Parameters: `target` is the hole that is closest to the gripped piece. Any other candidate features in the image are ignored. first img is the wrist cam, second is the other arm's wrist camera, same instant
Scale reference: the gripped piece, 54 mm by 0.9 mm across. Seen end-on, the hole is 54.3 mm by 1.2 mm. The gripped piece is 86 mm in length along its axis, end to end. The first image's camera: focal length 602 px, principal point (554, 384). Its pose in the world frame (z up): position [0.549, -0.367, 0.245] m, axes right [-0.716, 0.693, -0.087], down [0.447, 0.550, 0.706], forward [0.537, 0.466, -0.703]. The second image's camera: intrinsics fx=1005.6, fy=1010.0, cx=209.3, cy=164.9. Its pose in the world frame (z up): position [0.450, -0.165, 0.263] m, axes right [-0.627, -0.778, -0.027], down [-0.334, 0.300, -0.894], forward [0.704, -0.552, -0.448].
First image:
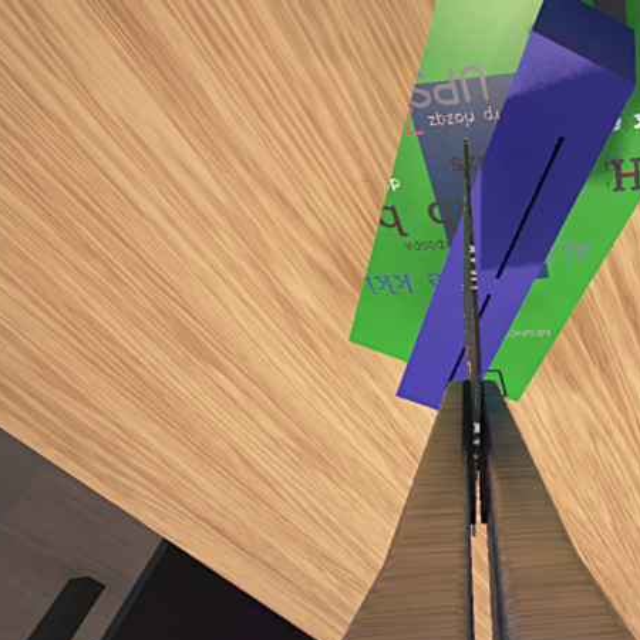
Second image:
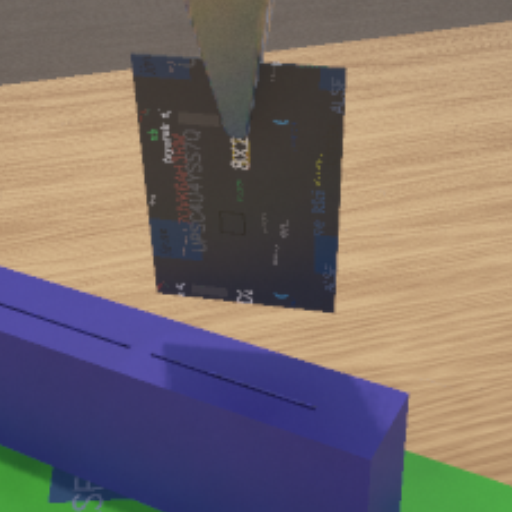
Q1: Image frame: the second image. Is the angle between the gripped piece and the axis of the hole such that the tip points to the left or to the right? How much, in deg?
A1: 1° right

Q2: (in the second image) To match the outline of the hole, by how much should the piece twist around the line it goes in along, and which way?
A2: Clockwise, 18°.

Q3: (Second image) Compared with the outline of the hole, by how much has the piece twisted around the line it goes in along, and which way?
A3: Anticlockwise, 18°.

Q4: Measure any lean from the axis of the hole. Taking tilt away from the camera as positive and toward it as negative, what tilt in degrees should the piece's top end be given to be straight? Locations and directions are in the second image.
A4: +12°

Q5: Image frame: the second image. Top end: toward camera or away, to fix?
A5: away

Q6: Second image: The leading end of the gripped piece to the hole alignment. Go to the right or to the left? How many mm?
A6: 5 mm left

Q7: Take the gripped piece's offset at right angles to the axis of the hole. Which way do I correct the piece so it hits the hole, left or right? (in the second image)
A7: left

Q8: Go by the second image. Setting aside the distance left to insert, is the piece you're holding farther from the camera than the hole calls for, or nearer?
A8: Farther

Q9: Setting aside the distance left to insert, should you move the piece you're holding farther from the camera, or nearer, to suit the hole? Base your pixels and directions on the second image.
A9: Nearer
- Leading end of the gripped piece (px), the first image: (464, 229)
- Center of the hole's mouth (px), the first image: (526, 214)
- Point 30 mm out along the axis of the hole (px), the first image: (513, 269)
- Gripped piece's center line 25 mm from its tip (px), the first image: (467, 279)
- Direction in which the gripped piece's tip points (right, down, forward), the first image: [-0.13, -0.70, 0.70]
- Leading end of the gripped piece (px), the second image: (244, 302)
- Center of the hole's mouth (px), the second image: (229, 380)
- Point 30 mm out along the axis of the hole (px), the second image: (227, 294)
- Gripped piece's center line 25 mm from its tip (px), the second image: (242, 241)
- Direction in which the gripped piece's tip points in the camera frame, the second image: [0.04, 0.78, 0.63]
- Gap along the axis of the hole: 16 mm
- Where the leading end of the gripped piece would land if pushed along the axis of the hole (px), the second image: (245, 347)
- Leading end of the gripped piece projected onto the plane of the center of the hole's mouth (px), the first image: (475, 201)

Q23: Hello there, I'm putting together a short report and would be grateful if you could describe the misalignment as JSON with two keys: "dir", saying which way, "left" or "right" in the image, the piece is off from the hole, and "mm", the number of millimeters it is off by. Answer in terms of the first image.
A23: {"dir": "left", "mm": 16}

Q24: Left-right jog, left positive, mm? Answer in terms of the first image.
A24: -16 mm
